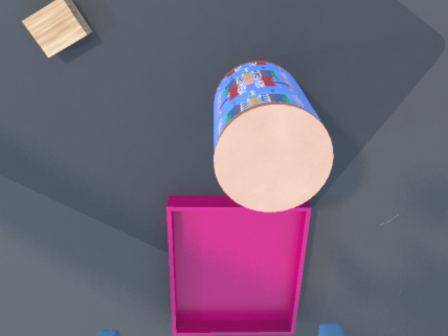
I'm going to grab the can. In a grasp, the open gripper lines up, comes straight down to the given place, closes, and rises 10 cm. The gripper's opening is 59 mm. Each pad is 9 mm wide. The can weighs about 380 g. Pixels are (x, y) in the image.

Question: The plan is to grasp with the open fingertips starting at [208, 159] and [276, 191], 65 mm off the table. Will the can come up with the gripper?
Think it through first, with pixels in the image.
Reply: Way in: clear.
The fingers overlap it by 45 mm from their tips.
They meet a corner or a slope.
That's too steep for friction to hold.
Answer: No.
